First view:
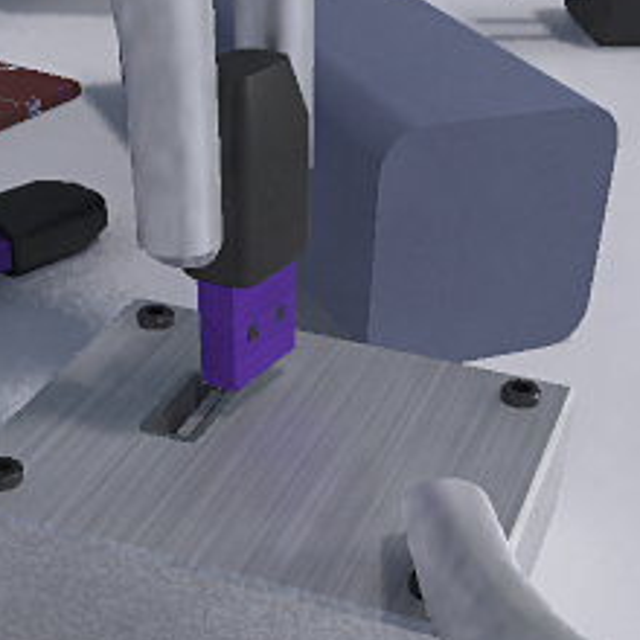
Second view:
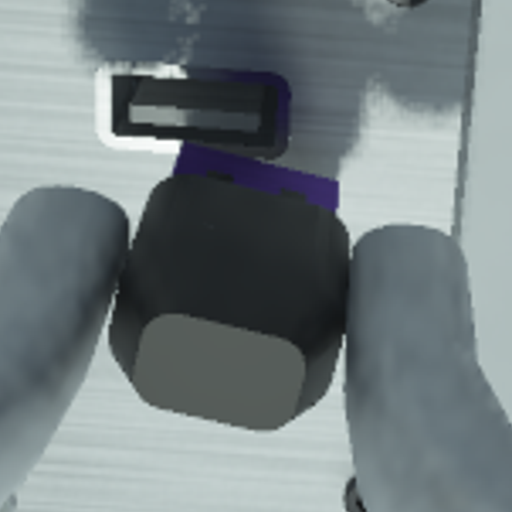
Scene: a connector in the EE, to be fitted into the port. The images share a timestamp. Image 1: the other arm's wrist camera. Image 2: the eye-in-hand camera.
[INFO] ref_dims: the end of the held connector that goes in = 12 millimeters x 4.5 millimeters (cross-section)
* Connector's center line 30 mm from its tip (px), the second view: (221, 361)

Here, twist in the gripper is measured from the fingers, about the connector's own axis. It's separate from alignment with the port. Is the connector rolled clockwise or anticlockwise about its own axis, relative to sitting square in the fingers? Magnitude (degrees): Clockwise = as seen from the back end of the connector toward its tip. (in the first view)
Clockwise, 8 degrees

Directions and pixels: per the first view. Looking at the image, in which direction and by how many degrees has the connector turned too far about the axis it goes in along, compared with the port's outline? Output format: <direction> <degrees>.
clockwise 11

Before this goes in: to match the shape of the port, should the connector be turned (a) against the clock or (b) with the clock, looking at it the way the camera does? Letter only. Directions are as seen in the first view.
a
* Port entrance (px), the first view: (192, 404)
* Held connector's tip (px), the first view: (249, 365)
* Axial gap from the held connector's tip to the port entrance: 3.1 mm

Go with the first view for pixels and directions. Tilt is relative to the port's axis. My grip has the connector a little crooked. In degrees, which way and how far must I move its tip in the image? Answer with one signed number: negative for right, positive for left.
2°

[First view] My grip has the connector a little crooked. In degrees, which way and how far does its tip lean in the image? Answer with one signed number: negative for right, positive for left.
-2°
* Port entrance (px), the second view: (193, 110)
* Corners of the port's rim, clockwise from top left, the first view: (195, 372), (236, 381), (190, 438), (146, 428)
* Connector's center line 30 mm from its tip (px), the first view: (242, 81)
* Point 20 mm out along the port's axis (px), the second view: (155, 216)
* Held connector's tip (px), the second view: (254, 188)

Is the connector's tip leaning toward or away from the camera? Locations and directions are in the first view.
It's leaning toward the camera.

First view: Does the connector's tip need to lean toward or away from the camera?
It needs to lean away from the camera.
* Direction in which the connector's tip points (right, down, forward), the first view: [0.01, 0.81, 0.58]

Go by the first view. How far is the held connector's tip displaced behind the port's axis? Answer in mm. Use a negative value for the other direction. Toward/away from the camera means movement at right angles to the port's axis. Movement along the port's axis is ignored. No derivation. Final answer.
2.8

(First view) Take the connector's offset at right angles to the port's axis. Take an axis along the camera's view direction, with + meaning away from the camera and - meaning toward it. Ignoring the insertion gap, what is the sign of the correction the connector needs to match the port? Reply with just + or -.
-
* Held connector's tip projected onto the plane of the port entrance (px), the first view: (249, 390)
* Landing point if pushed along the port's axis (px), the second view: (258, 172)
